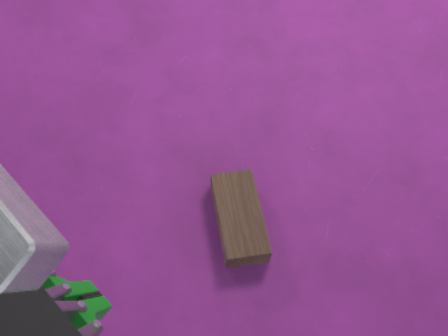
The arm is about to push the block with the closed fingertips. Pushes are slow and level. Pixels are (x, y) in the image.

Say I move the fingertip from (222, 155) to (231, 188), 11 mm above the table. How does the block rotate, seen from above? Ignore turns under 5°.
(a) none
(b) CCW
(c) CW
a

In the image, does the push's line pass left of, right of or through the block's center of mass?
Through it

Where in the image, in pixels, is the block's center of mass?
(239, 217)

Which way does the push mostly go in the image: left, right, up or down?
down
